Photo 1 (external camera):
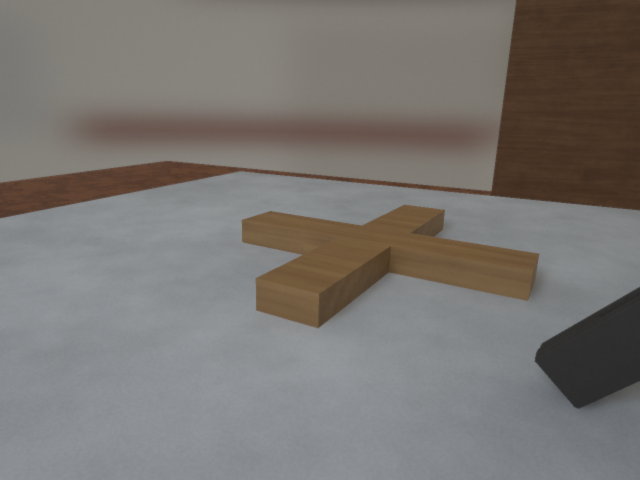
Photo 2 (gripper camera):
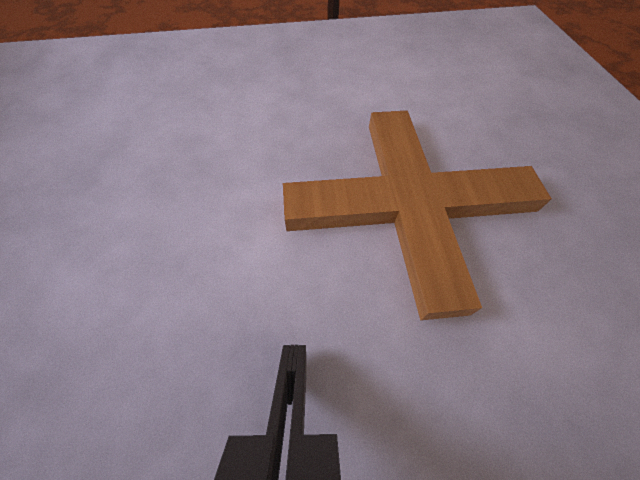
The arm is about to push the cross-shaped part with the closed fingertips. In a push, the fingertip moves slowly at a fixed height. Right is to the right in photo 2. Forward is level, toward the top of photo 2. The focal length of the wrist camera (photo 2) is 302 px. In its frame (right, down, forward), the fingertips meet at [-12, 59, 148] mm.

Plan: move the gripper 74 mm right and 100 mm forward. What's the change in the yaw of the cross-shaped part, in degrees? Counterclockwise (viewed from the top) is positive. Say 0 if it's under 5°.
0

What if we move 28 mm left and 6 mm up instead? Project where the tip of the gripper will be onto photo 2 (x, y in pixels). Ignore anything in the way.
[235, 357]

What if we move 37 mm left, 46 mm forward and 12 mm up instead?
[228, 263]
